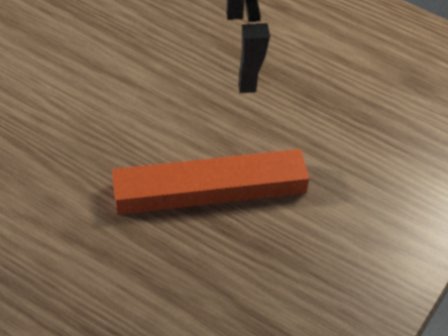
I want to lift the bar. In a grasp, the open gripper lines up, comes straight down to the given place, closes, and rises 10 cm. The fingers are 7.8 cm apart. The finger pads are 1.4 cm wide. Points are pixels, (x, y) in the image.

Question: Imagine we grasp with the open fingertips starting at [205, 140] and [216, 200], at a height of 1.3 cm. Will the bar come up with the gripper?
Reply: Yes.
